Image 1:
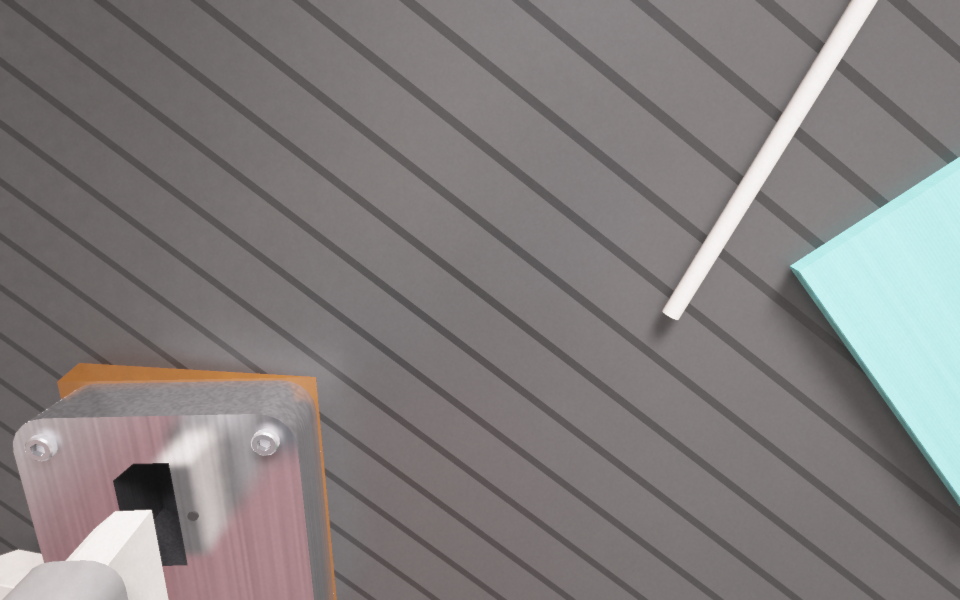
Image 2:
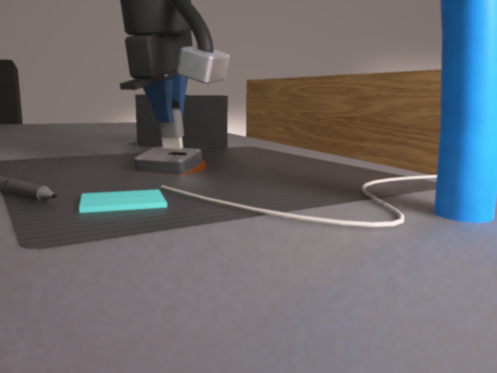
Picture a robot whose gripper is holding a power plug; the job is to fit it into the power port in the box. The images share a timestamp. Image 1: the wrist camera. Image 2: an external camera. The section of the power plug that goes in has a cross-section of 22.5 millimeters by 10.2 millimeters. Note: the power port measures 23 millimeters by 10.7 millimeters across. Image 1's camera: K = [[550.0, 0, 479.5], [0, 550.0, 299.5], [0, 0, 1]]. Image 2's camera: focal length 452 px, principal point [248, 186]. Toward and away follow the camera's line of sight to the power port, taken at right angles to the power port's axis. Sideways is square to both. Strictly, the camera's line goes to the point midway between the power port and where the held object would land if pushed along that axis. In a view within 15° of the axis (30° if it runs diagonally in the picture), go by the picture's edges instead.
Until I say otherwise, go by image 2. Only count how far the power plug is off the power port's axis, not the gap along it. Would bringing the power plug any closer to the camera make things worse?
No

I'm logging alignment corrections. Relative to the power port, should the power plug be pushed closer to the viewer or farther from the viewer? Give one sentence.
It should be pushed closer to the viewer.

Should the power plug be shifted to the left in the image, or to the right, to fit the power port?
It should be shifted to the right.

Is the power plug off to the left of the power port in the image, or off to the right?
It's off to the left.

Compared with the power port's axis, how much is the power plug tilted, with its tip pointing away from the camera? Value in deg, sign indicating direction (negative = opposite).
2

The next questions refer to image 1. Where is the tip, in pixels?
[132, 564]

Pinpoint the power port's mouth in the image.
[149, 516]

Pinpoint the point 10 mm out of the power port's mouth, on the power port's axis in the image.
[118, 554]

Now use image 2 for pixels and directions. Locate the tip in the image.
[173, 147]

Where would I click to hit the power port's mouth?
[178, 153]

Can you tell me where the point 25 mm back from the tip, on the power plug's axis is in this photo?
[171, 125]

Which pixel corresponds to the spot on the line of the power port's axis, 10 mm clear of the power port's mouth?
[177, 145]

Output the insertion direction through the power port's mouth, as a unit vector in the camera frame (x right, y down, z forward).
[0.06, 0.93, 0.36]

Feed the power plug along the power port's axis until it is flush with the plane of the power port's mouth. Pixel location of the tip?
[174, 153]

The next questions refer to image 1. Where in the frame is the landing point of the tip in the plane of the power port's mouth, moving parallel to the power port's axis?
[154, 536]

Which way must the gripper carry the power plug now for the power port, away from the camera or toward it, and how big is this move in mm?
Toward the camera, 3.4 mm.

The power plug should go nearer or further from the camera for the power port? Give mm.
Nearer, 3.4 mm.

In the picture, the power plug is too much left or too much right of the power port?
Too much right

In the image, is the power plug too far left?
No
